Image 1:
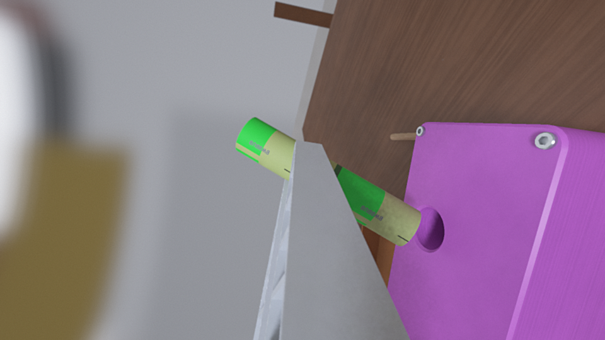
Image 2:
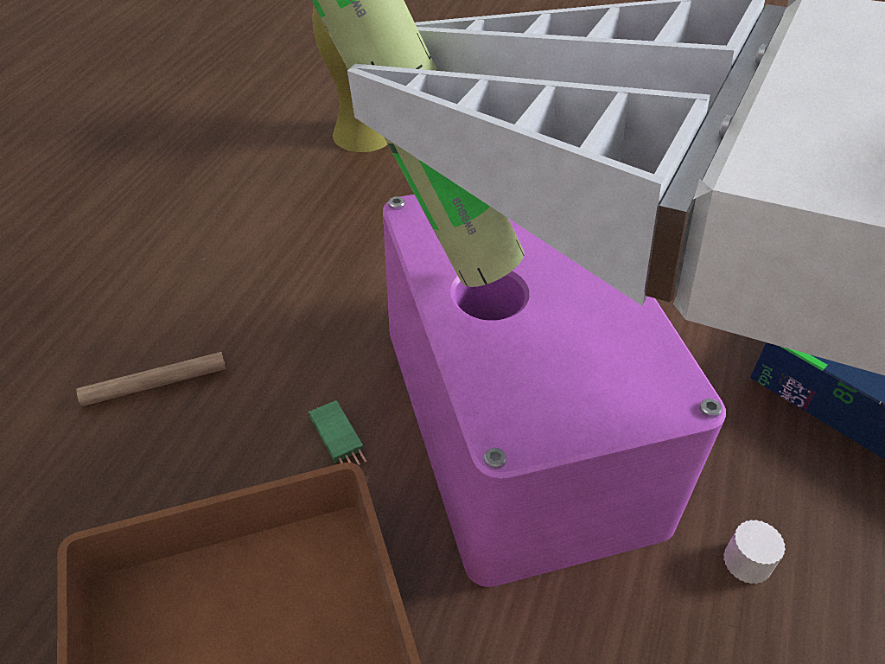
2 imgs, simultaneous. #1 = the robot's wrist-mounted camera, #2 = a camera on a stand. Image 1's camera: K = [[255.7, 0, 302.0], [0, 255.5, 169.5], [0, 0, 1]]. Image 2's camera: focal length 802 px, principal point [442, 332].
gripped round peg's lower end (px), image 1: [408, 227]
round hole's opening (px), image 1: [426, 228]
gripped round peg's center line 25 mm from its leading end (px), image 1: [366, 203]
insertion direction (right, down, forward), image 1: [0.97, 0.07, 0.23]
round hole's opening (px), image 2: [489, 292]
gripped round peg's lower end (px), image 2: [492, 266]
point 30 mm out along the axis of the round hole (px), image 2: [495, 217]
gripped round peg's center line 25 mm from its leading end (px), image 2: [456, 196]
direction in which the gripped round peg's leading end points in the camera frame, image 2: [0.44, 0.78, 0.44]
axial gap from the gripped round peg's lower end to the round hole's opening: 11.1 mm
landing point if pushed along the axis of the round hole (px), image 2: [490, 292]
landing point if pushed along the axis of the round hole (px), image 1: [426, 228]
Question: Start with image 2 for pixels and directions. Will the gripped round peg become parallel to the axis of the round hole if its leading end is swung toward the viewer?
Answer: no
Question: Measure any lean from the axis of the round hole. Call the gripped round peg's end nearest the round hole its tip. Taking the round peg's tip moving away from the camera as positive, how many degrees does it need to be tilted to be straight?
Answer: 15°
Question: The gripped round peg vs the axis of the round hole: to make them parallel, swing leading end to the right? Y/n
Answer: no
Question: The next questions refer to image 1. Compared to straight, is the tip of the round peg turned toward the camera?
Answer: Yes
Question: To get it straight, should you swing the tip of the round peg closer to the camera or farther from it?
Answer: farther
